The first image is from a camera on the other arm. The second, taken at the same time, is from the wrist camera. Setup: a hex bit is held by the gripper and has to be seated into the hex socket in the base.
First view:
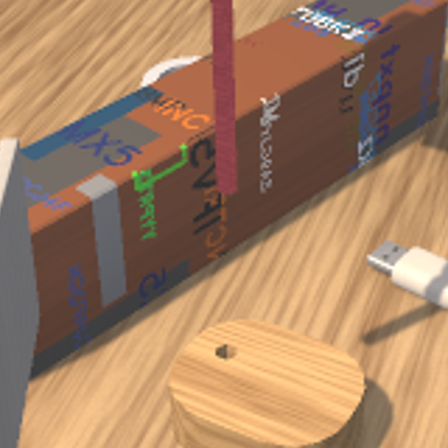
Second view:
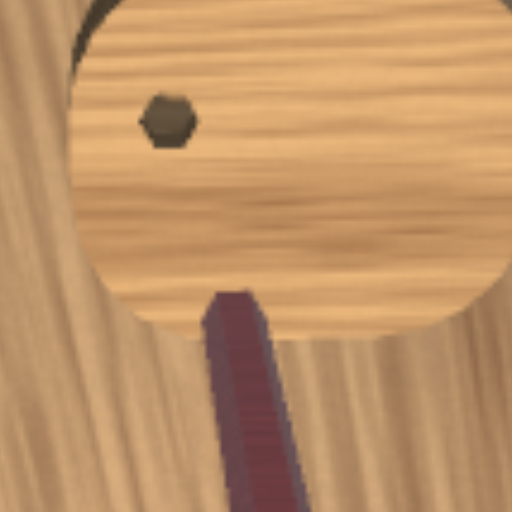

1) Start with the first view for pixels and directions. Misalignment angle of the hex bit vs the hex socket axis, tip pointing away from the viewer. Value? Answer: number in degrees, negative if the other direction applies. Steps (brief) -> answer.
If it were straight, the hex bit would be seen about 55° from end-on
It's seen about 55° from end-on
Its back end leans 55 - 55 = 0°
=> 0
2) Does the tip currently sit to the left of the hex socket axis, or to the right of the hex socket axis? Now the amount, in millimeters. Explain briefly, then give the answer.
Tip at [226, 189], hex socket at [226, 351]
Gap along the axis ≈ 38.5 mm
Pushed straight in, it lands at [230, 362]
Its miss has a component of 3.6 px to the right
Scale that way ≈ 5.44 px/mm
Offset = 3.6 / 5.44 = 0.7 mm
=> 0.7 mm right
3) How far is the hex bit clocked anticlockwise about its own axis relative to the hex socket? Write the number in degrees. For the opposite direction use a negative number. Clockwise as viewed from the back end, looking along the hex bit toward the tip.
0
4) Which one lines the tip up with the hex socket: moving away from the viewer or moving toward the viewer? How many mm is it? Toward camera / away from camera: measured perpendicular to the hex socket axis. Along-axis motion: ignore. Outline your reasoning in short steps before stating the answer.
The first view: tip at [226, 189], hex socket at [226, 351]
The second view: tip at [233, 317], hex socket at [169, 121]
Let g be the gap along the axis, d the offset away from the first view's camera, and s the offset to the right in the first view
s ≈ 0.7 mm
In the first view it looks 26.3 mm out along the axis: 0.73 g + 0.68 d = 26.3
In the second view it looks 11.2 mm out along the axis: 0.23 g - 0.91 d - 0.36 s = 11.2
Solving: g = 38.7 mm, d = -2.8 mm
=> 2.8 mm away
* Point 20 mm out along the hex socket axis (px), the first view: [224, 267]
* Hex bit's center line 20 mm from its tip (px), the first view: [223, 81]
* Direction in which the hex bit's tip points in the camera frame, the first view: [0.02, 0.80, 0.60]
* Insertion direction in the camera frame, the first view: [0.01, 0.79, 0.61]
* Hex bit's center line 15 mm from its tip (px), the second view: [250, 409]
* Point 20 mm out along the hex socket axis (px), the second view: [182, 194]
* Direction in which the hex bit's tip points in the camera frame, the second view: [-0.04, -0.48, 0.88]
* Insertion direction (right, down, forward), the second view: [-0.05, -0.48, 0.87]
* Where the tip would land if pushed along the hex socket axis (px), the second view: [197, 150]
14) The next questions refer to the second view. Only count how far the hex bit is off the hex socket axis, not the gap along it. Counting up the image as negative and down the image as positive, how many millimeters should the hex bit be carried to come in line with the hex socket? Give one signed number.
-2.1 mm
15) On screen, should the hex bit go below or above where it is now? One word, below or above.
above
